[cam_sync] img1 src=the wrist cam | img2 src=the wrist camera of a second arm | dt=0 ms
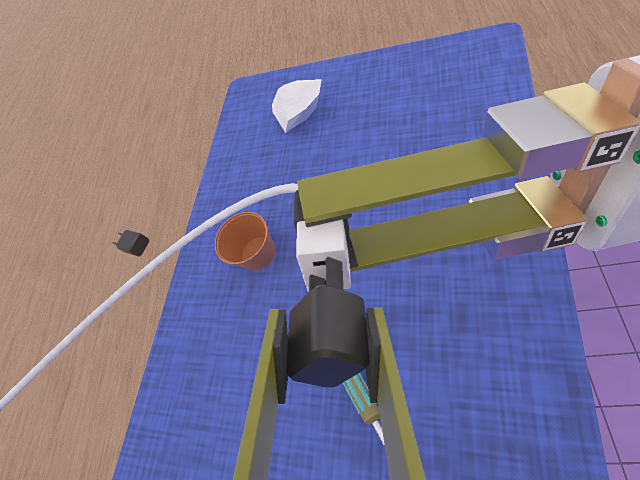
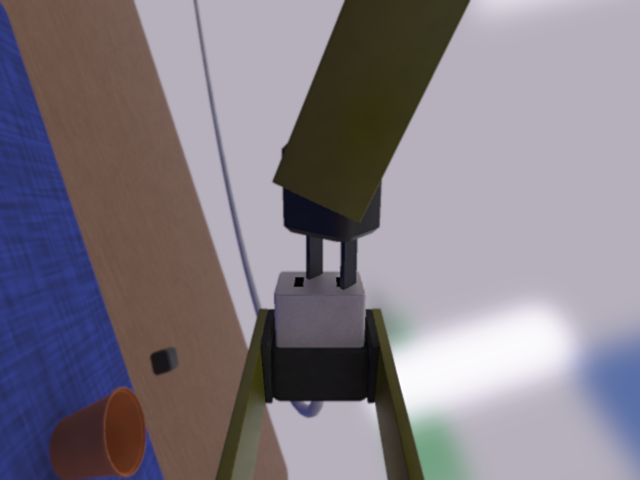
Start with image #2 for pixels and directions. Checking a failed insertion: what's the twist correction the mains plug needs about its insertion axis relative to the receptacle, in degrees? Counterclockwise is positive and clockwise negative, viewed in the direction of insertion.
39°

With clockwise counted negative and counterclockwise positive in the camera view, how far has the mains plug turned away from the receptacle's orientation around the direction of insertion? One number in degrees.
-39°

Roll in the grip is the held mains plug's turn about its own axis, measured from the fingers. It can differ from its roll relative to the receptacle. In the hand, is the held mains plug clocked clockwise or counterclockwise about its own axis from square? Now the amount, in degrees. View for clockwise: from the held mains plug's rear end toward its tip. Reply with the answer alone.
31° clockwise

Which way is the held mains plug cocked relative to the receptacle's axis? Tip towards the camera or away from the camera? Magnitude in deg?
1° towards

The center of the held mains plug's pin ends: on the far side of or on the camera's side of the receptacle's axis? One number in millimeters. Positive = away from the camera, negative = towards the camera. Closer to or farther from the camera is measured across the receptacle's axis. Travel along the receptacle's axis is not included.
-0.4

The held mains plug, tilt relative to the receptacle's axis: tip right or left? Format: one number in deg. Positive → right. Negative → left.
0
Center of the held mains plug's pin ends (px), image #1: x=325, y=268
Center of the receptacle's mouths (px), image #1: x=325, y=272
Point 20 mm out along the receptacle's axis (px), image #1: x=327, y=318
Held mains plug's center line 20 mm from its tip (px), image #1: x=326, y=314
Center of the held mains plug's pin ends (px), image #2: x=330, y=281
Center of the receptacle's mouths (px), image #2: x=320, y=281
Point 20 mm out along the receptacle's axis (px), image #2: x=320, y=217
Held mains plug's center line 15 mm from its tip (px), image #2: x=331, y=233
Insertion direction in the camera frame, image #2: [0.00, 0.96, 0.29]
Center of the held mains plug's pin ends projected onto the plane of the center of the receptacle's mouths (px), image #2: x=330, y=282
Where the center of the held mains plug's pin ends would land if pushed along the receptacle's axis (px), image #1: x=325, y=267
